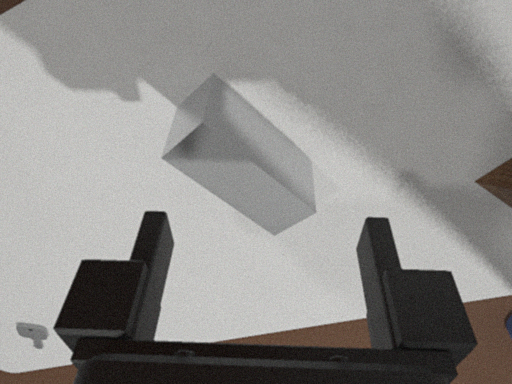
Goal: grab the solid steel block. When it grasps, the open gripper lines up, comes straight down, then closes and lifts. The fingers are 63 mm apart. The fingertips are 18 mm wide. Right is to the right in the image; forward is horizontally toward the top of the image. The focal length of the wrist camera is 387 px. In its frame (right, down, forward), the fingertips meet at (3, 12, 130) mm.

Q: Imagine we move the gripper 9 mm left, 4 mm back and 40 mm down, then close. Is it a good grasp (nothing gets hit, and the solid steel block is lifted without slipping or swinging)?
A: Yes
